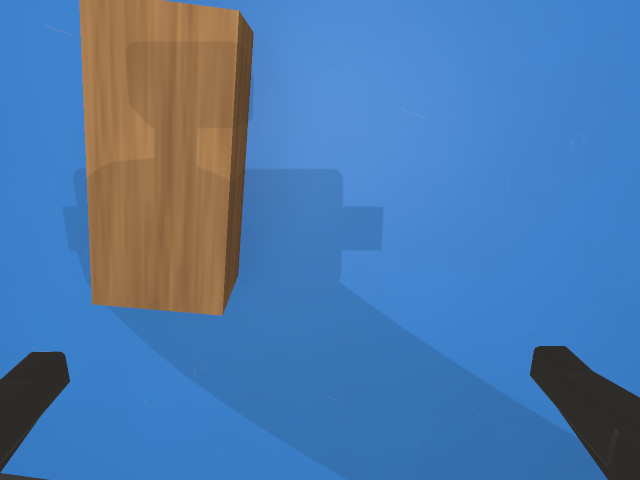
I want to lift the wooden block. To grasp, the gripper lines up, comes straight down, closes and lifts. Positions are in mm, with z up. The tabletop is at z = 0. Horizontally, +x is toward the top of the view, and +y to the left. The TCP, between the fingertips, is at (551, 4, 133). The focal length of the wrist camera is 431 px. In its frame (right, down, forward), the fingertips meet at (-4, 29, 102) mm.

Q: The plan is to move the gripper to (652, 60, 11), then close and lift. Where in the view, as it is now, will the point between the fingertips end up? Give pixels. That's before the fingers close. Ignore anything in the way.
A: (171, 4)

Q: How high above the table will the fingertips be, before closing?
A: 11 mm

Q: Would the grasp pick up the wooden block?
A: No

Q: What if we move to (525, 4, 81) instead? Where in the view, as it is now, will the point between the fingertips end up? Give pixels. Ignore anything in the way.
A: (304, 343)

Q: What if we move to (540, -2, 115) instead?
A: (325, 361)

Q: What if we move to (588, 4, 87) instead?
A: (302, 175)

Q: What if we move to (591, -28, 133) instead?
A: (453, 197)

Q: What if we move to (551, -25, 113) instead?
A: (405, 321)

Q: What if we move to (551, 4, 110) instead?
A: (304, 317)

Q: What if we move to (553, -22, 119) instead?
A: (399, 325)

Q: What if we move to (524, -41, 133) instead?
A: (479, 452)
